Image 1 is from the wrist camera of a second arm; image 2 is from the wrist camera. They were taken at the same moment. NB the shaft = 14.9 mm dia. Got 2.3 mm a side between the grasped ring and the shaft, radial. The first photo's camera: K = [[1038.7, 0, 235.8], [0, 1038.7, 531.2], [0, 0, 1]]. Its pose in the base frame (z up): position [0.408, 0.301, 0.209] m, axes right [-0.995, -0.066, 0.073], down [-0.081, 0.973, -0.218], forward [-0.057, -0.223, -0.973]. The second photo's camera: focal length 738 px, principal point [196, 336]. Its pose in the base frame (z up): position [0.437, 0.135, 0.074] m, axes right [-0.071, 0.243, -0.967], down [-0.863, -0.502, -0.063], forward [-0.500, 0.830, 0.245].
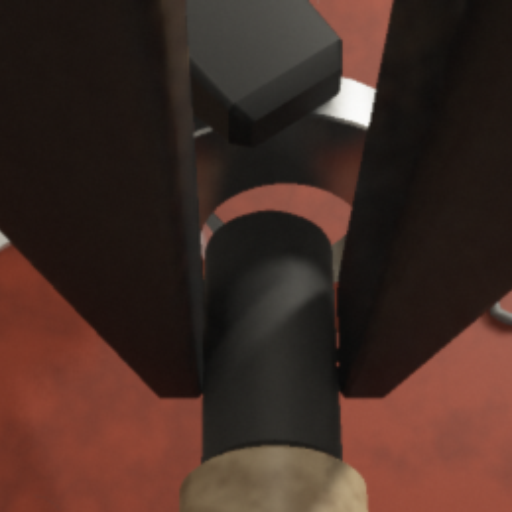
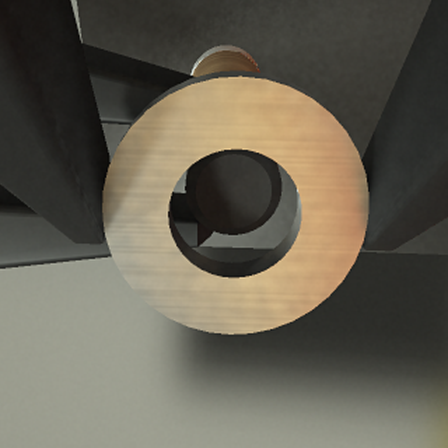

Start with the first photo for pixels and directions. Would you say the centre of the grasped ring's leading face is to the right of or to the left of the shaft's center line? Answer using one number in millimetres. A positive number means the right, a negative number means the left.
1.7
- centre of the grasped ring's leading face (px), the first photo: [282, 244]
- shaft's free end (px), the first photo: [268, 244]
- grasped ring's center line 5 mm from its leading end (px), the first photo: [281, 211]
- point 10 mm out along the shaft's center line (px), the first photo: [267, 180]
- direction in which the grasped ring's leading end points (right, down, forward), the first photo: [0.00, 0.90, -0.43]
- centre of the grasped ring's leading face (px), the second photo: [233, 203]
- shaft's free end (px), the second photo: [233, 192]
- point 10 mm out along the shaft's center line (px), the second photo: [235, 212]
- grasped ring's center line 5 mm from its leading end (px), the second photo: [234, 213]
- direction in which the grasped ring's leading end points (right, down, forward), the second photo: [0.02, -0.46, 0.89]
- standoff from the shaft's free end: 0.2 mm
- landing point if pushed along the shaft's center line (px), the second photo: [233, 203]
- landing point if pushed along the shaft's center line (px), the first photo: [282, 245]

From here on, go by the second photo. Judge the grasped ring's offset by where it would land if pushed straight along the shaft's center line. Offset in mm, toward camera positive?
-1.7 mm
